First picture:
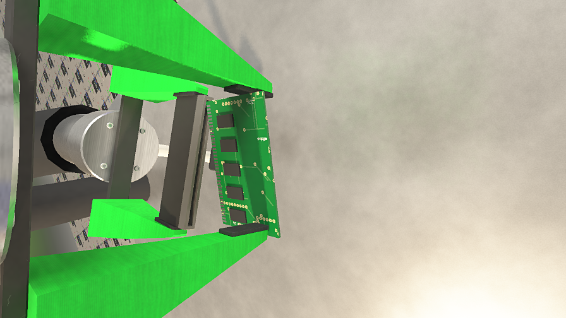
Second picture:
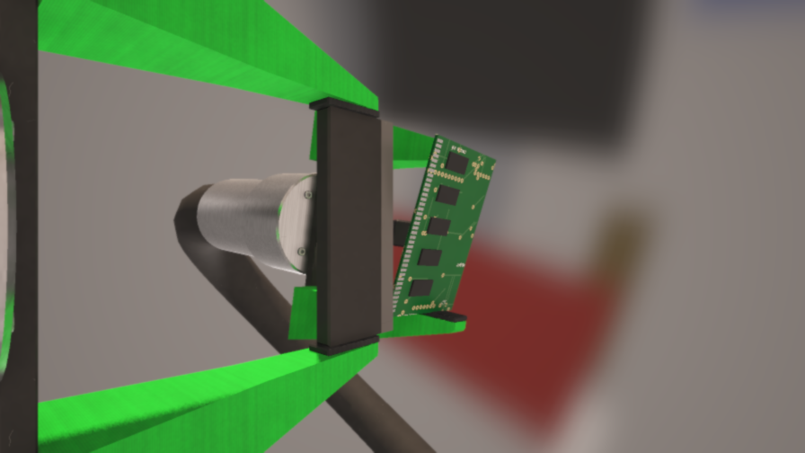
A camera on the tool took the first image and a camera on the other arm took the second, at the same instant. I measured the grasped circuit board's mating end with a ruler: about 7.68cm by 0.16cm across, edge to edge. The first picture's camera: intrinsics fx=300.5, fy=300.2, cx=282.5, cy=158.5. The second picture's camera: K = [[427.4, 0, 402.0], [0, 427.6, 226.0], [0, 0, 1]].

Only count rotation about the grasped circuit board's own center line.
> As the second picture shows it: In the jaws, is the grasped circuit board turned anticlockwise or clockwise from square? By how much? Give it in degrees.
clockwise, 11.9°

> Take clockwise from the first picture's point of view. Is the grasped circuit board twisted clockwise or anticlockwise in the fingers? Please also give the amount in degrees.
anticlockwise, 11.9°
